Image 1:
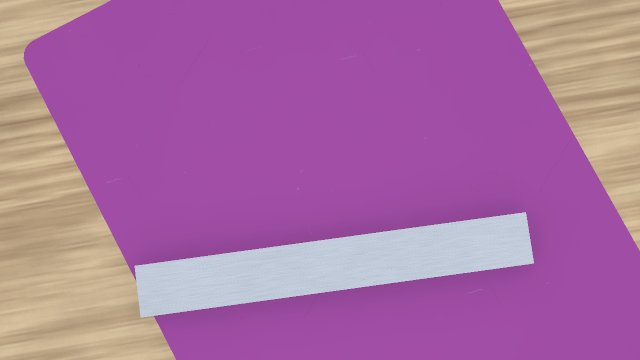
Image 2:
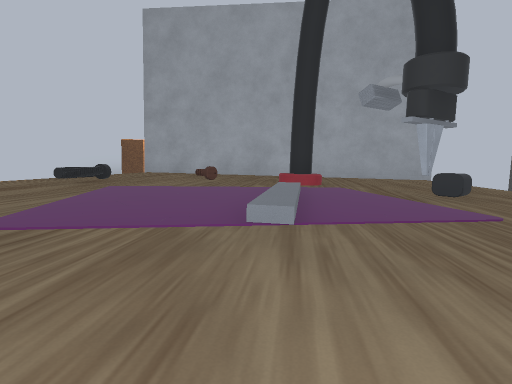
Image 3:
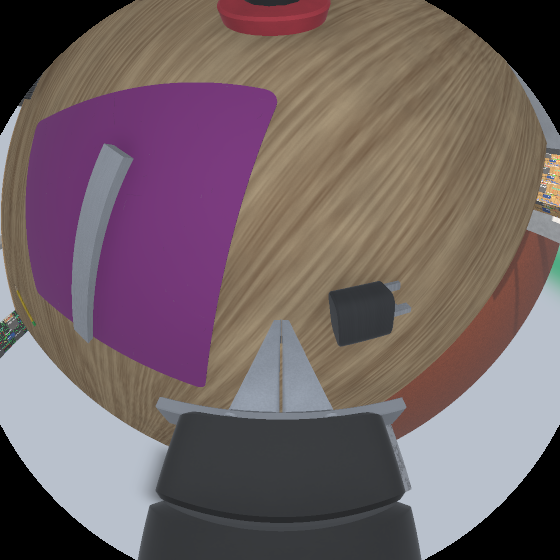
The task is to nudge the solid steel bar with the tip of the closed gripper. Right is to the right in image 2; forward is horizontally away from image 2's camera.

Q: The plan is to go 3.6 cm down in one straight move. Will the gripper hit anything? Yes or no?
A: Yes
